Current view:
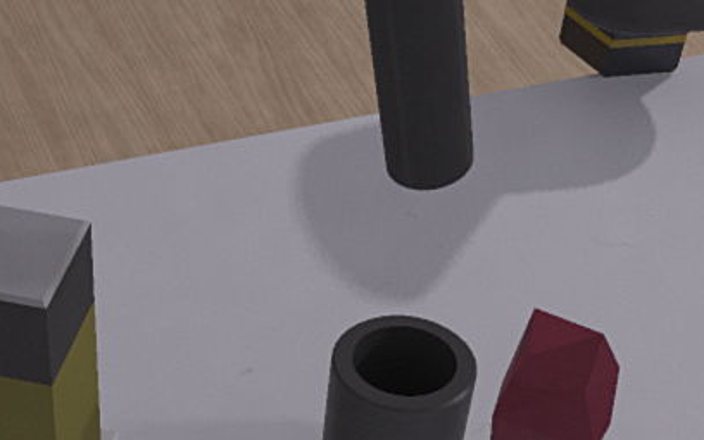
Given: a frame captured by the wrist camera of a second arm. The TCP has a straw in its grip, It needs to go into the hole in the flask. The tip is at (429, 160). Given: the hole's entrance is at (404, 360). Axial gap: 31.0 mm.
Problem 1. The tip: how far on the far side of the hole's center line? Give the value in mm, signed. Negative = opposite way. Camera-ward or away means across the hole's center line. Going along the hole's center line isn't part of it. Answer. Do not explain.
-2

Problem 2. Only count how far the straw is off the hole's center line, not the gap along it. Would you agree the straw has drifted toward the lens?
Yes

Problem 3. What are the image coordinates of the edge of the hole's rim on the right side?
(457, 367)

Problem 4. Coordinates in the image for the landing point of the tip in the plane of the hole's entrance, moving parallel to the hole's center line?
(397, 368)

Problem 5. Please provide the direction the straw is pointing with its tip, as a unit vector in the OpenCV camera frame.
[0.21, 0.58, 0.79]

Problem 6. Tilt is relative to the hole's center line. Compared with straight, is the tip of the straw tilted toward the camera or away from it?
The tip is tilted 8° away from the camera.

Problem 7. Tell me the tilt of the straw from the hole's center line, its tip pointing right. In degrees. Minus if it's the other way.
11

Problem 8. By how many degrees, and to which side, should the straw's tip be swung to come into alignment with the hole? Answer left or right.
11 degrees, left

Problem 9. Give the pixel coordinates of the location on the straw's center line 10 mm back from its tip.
(422, 87)

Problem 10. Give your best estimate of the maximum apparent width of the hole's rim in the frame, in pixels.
106

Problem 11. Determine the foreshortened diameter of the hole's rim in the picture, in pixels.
70
